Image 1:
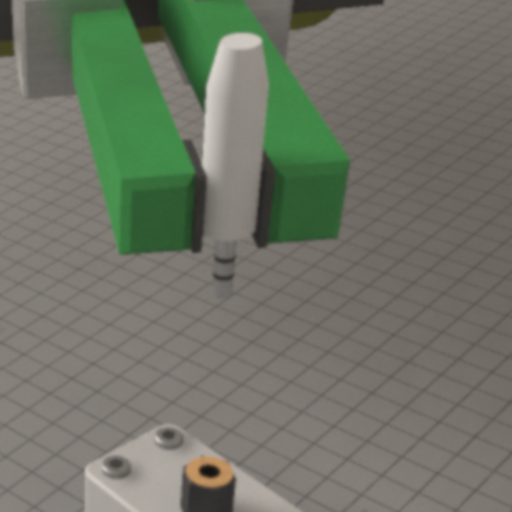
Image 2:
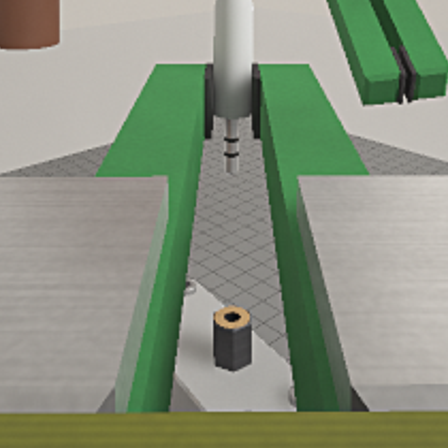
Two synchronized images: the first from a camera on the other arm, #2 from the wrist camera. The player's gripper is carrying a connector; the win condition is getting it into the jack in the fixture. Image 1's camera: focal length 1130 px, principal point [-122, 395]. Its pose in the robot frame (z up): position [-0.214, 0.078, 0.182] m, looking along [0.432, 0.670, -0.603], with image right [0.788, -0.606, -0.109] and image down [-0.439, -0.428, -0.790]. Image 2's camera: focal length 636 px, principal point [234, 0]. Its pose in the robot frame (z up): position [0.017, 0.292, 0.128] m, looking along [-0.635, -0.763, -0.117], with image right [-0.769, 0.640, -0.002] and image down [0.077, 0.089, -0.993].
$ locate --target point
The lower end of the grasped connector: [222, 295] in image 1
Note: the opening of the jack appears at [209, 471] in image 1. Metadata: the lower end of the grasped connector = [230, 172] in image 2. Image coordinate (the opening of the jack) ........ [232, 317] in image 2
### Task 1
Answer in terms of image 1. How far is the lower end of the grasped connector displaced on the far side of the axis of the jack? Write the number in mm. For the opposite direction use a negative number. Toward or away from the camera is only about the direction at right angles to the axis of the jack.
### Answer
3.0
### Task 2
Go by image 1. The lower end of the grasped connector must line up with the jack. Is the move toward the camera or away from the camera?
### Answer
toward
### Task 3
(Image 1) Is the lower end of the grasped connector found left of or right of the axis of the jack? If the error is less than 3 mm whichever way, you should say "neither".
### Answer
neither
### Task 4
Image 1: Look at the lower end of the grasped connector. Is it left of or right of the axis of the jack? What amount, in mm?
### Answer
left, 0.6 mm
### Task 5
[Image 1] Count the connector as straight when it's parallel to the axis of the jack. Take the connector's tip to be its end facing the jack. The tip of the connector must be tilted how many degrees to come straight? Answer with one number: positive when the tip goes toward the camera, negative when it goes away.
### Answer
+2°
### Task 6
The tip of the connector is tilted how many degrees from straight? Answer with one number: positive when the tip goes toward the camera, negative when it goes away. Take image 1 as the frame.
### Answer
-2°
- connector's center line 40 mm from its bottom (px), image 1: [238, 79]
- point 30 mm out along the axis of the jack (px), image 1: [220, 344]
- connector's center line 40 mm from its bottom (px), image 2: [233, 2]
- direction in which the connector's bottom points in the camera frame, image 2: [-0.02, 1.00, 0.08]
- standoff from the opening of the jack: 38.2 mm
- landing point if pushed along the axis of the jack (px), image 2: [231, 324]
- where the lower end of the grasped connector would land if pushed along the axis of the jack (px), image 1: [207, 460]
